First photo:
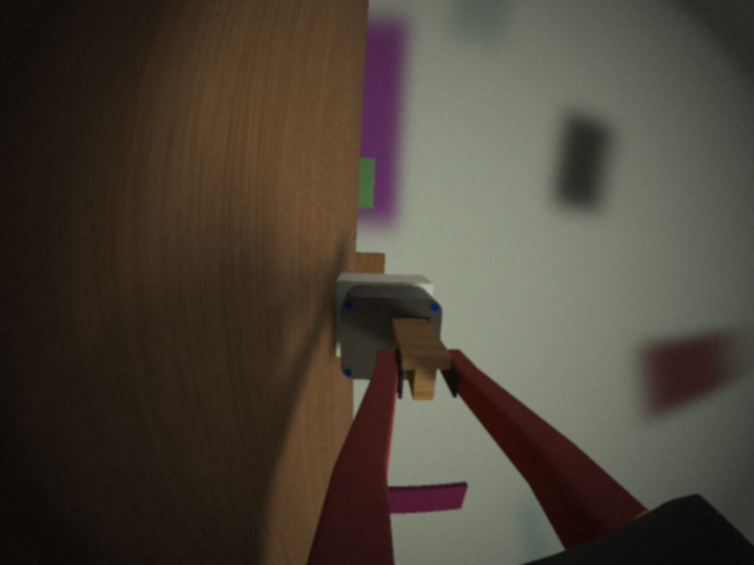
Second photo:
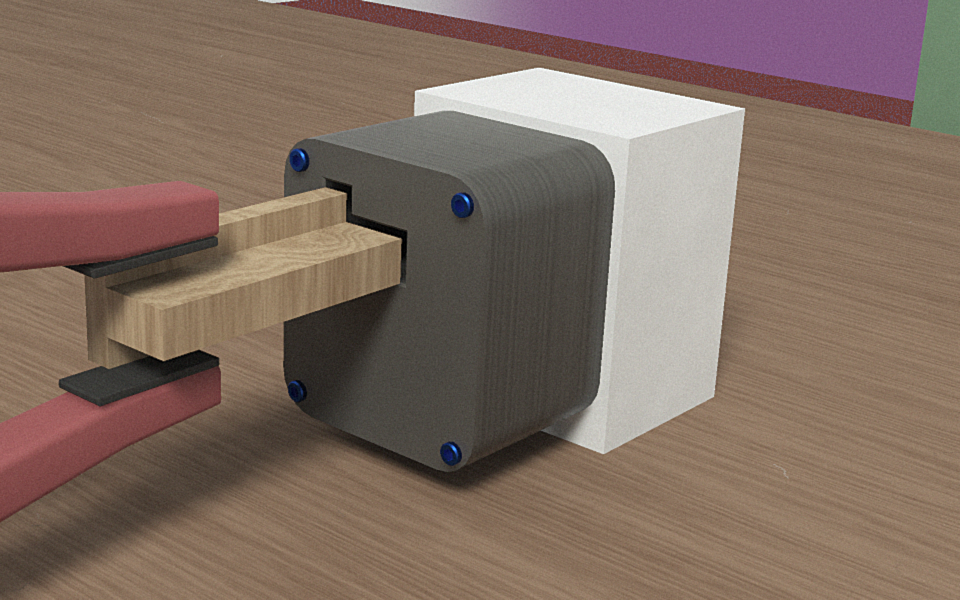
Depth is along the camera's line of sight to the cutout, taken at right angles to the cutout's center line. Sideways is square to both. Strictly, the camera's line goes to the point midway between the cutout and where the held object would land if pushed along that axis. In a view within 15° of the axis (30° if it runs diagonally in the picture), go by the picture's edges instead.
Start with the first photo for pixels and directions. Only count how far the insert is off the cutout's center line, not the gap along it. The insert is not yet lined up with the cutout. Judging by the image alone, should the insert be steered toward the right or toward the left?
Toward the right
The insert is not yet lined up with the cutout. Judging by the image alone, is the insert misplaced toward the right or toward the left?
Toward the left
